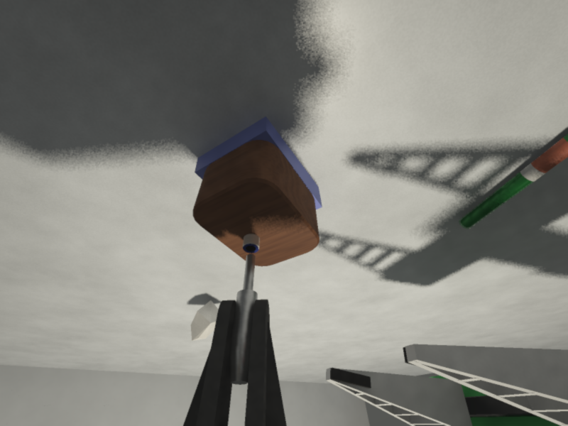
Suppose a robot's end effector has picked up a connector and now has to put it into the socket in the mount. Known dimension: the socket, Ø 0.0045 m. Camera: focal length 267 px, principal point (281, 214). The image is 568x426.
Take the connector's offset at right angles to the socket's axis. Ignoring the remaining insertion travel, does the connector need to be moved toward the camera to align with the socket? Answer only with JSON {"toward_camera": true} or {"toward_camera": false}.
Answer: {"toward_camera": true}
